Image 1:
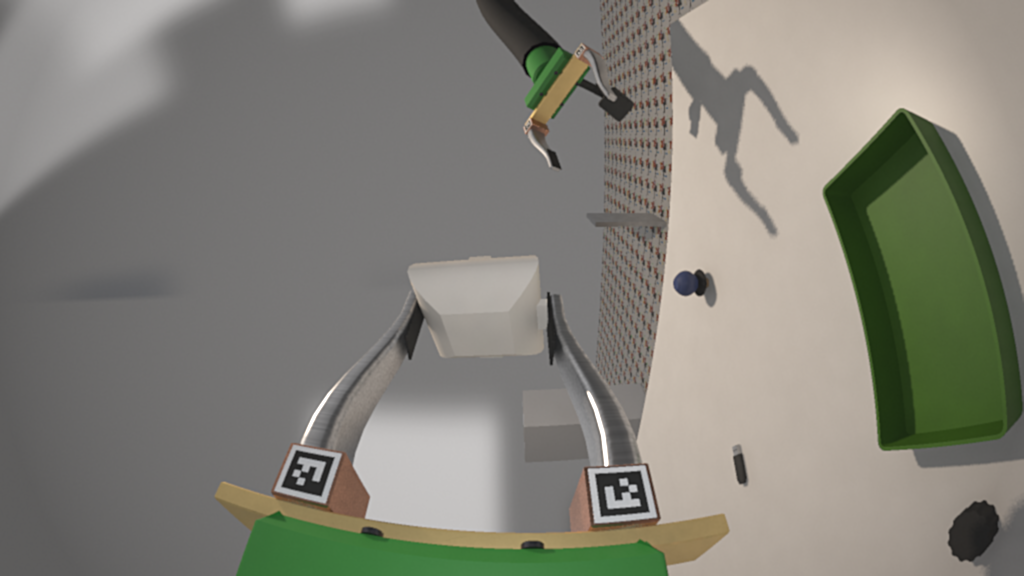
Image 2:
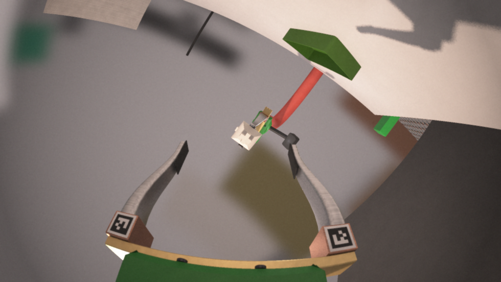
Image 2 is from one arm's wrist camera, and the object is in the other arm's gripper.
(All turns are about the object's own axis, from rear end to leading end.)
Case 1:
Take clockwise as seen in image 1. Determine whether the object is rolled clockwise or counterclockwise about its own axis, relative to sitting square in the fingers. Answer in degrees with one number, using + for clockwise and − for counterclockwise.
-7.0
